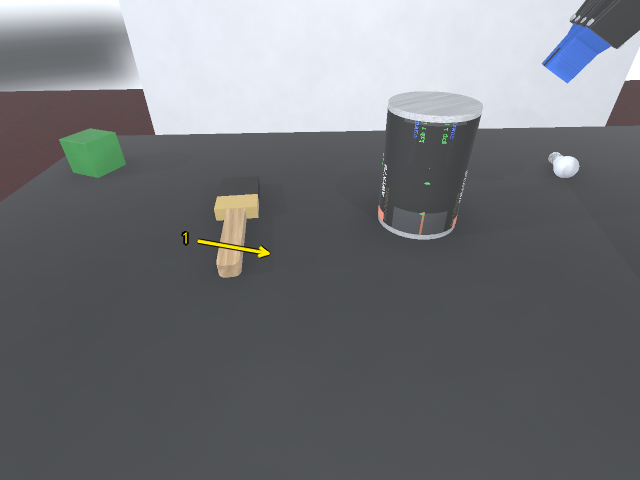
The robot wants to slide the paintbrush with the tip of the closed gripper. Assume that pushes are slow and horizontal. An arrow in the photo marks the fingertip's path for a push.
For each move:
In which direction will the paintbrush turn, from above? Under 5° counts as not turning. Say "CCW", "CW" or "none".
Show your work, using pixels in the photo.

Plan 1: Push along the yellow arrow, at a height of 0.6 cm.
Center of mass: (236, 211)
Path: (198, 241) to (267, 253)
Looking along the push, its line passes 5.5 cm right of the center of mass.
Pushing on the right turns it counterclockwise.
Answer: CCW
